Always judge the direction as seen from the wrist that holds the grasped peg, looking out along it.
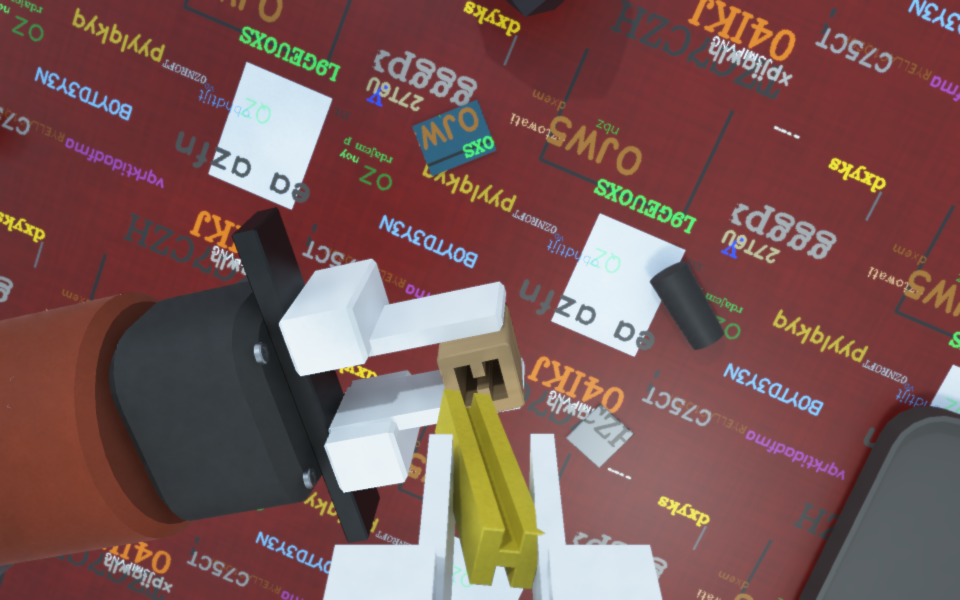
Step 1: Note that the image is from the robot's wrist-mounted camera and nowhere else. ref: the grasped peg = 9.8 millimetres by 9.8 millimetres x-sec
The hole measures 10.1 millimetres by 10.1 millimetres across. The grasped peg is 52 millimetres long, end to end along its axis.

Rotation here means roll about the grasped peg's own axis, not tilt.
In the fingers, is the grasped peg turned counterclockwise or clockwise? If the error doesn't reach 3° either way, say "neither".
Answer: Clockwise
